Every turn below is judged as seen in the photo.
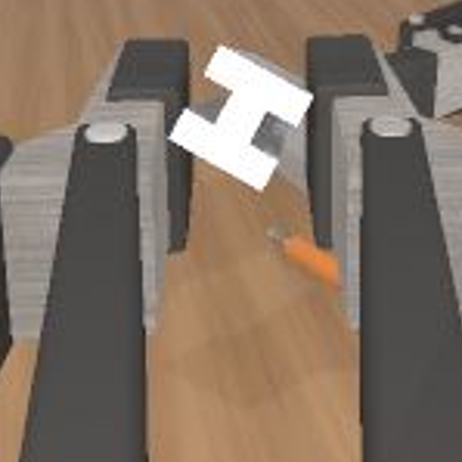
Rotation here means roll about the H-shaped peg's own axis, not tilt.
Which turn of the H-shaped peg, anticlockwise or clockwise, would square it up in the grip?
anticlockwise
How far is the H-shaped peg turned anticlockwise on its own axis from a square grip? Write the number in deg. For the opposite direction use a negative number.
-30
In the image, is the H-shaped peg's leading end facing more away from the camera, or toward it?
away
